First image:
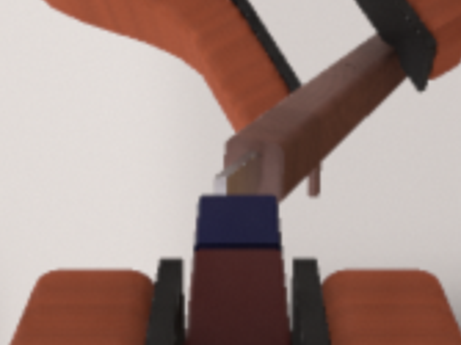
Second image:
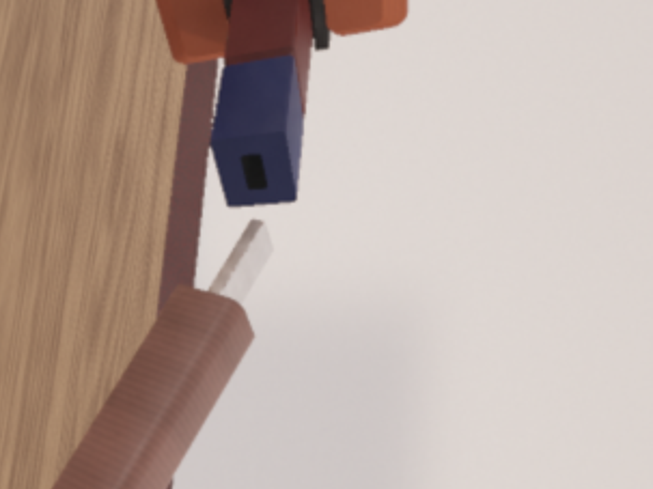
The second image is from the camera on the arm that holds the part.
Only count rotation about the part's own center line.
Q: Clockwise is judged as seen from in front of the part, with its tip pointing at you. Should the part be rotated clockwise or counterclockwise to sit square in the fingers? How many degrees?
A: 34° counterclockwise
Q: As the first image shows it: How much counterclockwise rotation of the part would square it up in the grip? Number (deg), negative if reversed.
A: 34
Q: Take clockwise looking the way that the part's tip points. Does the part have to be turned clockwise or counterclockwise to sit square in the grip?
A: Clockwise
